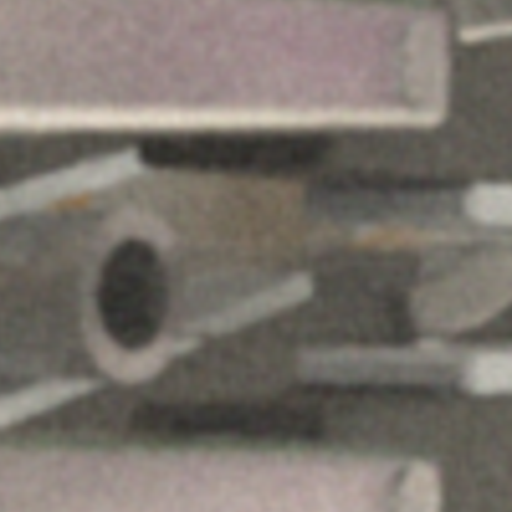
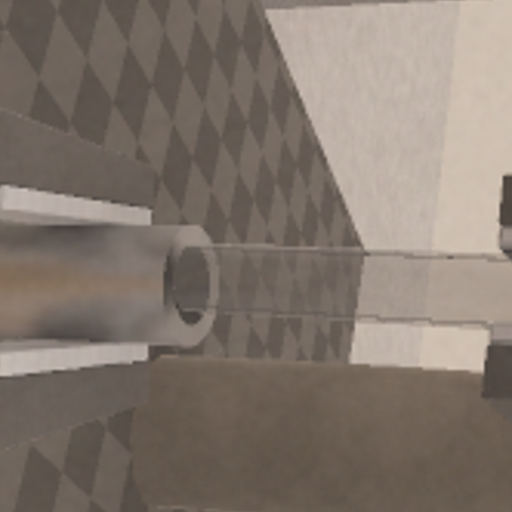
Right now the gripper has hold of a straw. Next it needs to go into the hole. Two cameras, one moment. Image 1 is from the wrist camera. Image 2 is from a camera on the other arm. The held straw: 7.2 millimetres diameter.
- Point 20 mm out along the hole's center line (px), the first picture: [365, 297]

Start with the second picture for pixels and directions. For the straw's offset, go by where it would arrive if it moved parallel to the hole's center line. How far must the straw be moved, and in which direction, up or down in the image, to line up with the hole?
0.9 mm down
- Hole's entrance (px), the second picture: [192, 285]
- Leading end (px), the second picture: [188, 277]
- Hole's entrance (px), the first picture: [134, 294]

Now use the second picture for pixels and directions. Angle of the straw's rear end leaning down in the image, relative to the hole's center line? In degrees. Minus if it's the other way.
1
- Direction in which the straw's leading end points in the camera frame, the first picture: [-0.92, 0.02, 0.39]
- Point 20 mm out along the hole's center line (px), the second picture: [367, 289]

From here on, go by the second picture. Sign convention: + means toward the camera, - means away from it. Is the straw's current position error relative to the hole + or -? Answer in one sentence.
The error is +.

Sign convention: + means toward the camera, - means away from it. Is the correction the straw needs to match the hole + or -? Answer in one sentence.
The correction is -.
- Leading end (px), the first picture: [177, 293]
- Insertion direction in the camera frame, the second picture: [-0.89, -0.01, 0.45]
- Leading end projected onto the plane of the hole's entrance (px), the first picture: [163, 292]
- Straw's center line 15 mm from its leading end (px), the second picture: [321, 283]
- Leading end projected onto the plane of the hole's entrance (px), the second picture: [177, 276]
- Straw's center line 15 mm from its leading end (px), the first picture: [344, 291]

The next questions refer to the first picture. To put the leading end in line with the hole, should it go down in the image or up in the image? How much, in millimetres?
0.1 mm down
